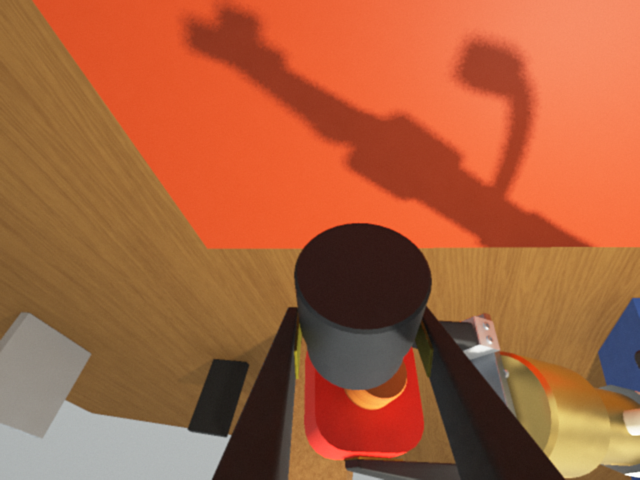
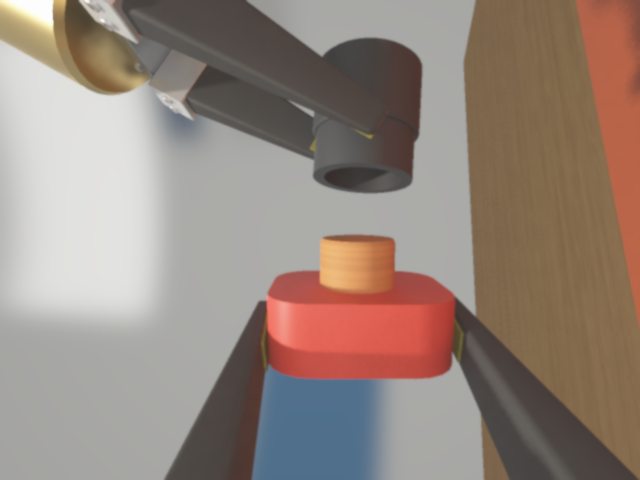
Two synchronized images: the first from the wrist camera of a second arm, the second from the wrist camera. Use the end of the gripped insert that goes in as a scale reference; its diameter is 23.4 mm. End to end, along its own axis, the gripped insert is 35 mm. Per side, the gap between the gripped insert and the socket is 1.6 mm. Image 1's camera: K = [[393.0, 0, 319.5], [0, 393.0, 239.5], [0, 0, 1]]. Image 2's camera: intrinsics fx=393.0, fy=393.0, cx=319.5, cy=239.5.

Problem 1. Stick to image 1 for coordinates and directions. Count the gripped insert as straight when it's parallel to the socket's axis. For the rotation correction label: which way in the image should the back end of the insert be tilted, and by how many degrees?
Right, 16°

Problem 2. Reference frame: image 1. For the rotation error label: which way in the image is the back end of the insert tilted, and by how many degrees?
Left, 16°

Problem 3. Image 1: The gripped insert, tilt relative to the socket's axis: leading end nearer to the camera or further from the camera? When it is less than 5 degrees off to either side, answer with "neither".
neither

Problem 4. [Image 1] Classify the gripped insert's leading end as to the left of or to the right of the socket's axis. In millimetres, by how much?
right, 11 mm

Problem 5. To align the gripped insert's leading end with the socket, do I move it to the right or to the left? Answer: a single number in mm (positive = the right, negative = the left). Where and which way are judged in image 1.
-11
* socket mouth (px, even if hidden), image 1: (355, 341)
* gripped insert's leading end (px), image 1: (380, 369)
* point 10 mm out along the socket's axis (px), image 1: (354, 353)
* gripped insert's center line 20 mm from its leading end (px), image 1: (364, 384)
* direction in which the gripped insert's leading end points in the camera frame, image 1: [0.24, -0.58, -0.78]
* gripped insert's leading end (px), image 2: (357, 238)
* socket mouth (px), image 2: (361, 179)
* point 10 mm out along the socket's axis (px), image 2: (359, 207)
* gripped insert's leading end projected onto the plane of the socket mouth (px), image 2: (362, 169)
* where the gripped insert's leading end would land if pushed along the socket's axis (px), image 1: (386, 343)
